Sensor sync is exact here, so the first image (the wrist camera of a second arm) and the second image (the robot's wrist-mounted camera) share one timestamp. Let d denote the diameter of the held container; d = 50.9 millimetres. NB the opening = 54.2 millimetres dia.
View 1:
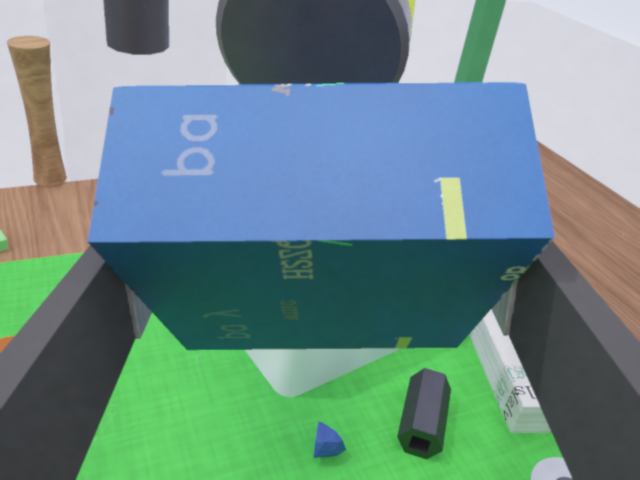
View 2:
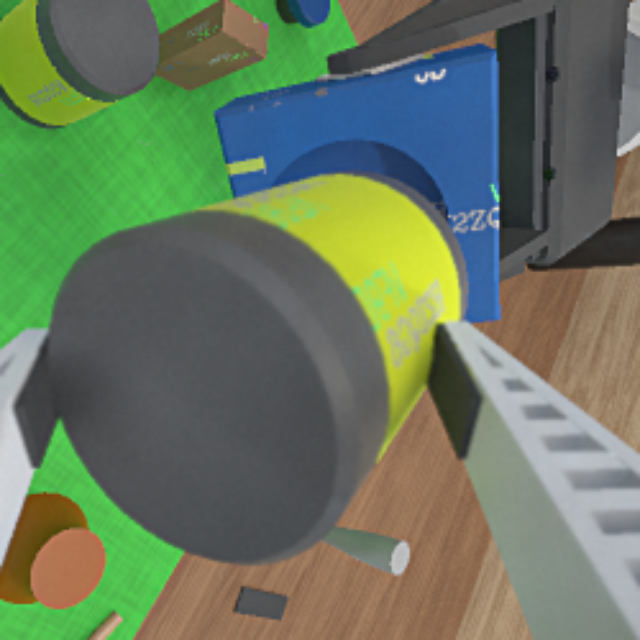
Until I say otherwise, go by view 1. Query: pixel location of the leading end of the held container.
(309, 48)
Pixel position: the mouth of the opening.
(301, 189)
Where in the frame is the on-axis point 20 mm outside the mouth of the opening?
(301, 118)
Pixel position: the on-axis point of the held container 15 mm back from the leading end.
(319, 18)
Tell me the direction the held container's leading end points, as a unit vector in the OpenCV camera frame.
[-0.16, 0.75, -0.64]
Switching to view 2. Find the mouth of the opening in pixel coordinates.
(350, 240)
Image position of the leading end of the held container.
(353, 287)
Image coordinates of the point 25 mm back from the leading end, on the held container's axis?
(308, 320)
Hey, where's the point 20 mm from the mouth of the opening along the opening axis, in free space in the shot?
(346, 266)
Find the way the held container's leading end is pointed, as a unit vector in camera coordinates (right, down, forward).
[0.48, -0.38, 0.79]
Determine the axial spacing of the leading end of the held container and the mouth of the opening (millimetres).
40
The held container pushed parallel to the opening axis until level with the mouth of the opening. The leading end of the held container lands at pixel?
(359, 232)
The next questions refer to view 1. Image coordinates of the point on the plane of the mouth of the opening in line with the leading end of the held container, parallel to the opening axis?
(309, 183)
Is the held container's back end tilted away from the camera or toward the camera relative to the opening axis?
away
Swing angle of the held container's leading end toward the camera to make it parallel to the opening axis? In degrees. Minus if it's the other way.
-16
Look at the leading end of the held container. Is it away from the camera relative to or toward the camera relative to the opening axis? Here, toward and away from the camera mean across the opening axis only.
toward
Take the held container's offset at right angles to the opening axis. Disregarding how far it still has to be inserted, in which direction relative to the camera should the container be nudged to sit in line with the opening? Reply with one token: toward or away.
away
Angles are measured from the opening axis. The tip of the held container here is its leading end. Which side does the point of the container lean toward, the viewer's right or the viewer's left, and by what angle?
The viewer's left, 10°
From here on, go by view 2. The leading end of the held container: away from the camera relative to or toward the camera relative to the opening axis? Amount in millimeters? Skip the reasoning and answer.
3 mm toward
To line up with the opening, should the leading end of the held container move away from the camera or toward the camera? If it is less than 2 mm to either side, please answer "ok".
away
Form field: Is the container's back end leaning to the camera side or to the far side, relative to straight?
The back end leans 6° to the camera side.
